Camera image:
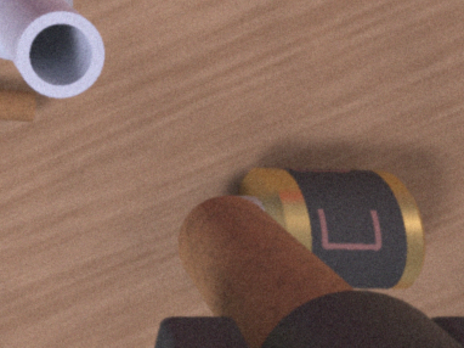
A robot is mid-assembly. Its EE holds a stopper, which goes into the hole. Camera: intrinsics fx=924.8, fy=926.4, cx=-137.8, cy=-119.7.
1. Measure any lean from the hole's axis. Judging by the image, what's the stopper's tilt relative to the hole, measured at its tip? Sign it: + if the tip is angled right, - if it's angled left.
3°

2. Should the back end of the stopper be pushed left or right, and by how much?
Right, 3°

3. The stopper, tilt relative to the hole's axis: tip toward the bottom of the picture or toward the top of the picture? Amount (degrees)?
2° down

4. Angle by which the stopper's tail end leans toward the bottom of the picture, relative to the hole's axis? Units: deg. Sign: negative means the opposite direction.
-2
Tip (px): [228, 244]
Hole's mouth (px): [60, 54]
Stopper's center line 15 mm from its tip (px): [284, 310]
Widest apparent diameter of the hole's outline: 63 px
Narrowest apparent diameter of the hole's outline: 62 px
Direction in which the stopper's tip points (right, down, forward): [0.04, -0.01, 1.00]

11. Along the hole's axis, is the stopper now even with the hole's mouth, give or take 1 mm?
No
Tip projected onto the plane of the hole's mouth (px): [60, 54]
